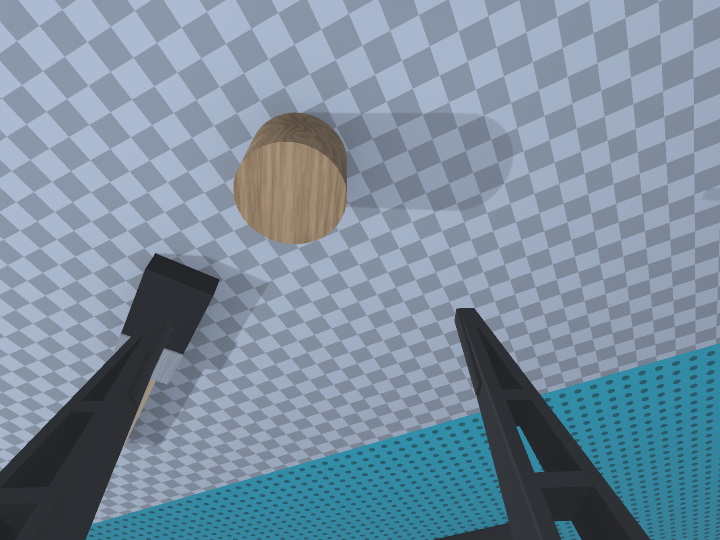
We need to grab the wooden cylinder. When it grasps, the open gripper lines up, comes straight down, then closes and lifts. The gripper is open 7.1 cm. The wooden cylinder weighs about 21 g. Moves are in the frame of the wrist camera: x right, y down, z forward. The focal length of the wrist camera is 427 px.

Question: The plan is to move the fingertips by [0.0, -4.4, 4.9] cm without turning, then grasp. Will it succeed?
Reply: Yes

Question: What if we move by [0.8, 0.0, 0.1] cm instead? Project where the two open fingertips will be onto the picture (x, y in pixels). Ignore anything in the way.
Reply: [204, 321] and [484, 314]

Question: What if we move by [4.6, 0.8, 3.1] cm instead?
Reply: [355, 336] and [574, 330]

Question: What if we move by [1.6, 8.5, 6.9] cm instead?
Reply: [284, 507] and [457, 502]

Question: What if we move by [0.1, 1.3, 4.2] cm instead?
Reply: [226, 345] and [430, 340]
